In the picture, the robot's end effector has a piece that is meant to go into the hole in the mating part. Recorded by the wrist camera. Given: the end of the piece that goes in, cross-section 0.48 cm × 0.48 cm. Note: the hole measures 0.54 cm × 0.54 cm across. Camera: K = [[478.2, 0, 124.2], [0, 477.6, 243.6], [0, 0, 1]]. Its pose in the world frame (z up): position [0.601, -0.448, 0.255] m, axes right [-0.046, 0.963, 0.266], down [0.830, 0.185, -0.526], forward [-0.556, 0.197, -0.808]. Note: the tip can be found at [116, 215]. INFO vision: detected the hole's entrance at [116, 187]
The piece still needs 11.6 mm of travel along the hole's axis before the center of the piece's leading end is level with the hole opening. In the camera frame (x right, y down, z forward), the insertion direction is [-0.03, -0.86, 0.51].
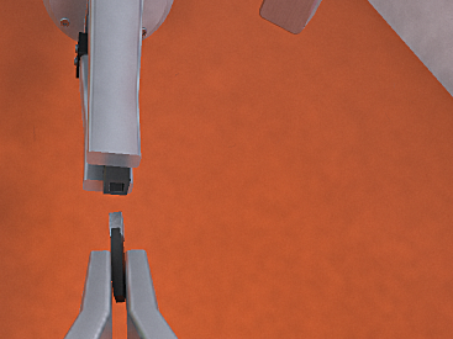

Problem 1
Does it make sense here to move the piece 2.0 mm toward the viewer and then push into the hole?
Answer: Not yet. Swing the piece's tail end 3 deg away from the viewer, pivoting on its tip. Turn it 18 deg clockwise, as seen from its tail end. Then make that move, and slide it straight in.
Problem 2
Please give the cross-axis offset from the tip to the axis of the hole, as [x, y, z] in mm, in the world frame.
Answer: [0.1, -0.2, 2.1]
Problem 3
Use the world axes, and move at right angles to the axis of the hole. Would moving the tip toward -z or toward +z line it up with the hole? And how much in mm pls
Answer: +z, 2.1 mm
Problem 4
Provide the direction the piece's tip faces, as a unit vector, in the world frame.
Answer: [-1.00, -0.09, -0.02]
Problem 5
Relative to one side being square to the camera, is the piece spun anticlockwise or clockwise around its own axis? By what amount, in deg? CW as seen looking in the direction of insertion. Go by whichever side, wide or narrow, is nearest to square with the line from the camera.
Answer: Unclear from this view: somewhere between 11 deg clockwise and 27 deg anticlockwise. A closer look or another angle would help.
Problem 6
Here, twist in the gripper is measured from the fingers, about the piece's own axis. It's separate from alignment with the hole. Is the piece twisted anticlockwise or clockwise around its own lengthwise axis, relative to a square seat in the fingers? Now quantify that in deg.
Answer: Hard to tell from this view: somewhere between 23 deg clockwise and 15 deg anticlockwise. A closer look or another angle would help.
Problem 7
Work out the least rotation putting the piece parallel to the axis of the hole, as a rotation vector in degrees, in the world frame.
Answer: [0, 3, 0]
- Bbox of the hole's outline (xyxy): [108, 182, 124, 192]
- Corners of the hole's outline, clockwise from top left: [110, 182], [124, 183], [122, 192], [108, 191]
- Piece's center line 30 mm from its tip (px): [119, 286]
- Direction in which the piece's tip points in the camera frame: [-0.04, -0.84, 0.55]
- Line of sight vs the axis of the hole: 53 deg
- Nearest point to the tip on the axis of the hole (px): [117, 212]
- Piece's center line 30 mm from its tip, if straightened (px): [117, 288]
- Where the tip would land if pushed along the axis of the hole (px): [115, 190]
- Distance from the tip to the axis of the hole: 2.1 mm
